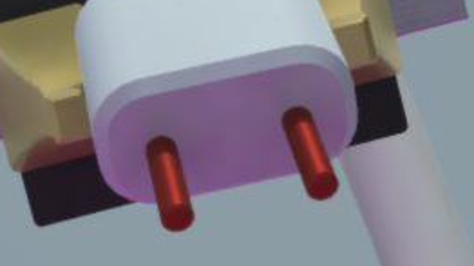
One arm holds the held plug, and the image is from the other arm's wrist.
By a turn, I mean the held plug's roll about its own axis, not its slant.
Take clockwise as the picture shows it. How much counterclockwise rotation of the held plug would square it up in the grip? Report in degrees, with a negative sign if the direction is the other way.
3
